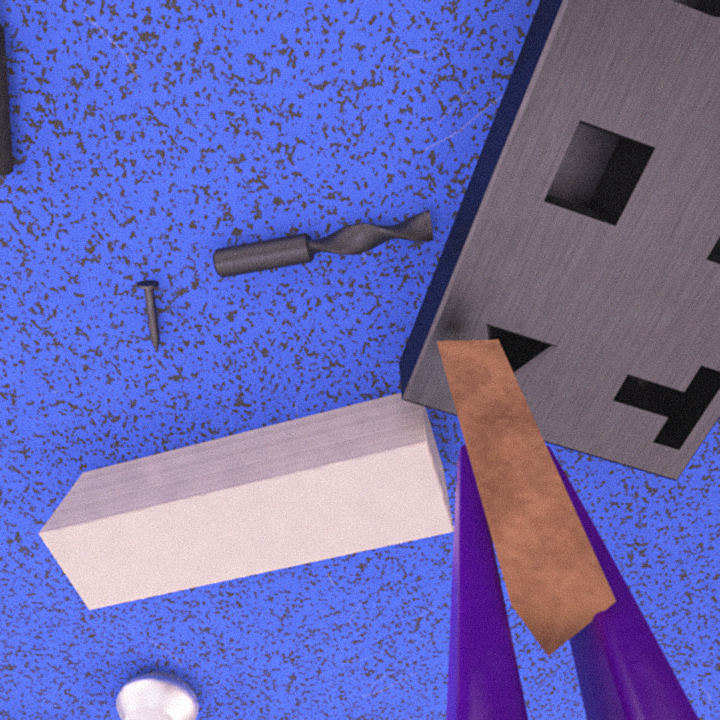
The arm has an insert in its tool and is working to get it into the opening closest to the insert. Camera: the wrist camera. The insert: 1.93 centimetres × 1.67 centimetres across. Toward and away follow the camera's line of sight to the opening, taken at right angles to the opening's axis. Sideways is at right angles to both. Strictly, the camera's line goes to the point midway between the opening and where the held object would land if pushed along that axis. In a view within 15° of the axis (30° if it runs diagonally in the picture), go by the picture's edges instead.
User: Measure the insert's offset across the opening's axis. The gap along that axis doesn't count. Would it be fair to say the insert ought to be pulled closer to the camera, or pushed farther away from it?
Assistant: pushed
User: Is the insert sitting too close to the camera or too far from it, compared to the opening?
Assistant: Too close
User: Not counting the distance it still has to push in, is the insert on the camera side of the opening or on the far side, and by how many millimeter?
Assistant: On the camera side, 12.7 mm.
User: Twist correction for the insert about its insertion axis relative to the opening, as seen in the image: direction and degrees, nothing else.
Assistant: clockwise 18°
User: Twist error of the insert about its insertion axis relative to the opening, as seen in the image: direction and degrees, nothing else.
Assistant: counterclockwise 18°
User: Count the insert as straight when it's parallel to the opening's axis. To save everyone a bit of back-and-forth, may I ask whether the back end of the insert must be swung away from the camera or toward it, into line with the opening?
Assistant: Toward
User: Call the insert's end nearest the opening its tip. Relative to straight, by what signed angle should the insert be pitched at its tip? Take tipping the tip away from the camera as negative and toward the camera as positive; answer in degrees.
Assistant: -8°
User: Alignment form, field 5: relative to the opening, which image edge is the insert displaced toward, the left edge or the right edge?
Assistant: Left edge
